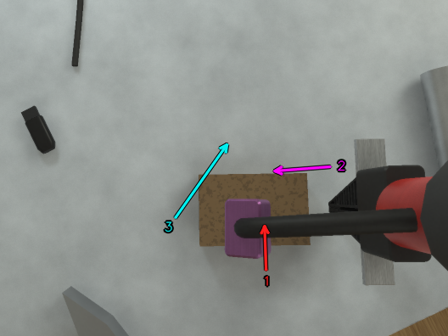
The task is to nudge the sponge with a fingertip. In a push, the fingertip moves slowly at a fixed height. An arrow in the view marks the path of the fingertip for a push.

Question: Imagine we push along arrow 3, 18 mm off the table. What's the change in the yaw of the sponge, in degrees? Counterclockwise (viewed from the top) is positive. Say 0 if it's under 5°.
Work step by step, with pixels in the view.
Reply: The push goes from (175, 217) to (226, 144).
In the view, it goes mostly up.
The center of mass is at (251, 208).
The push's line passes left of the center of mass.
Pushing up, left of the center of mass, turns it clockwise.
Answer: -28
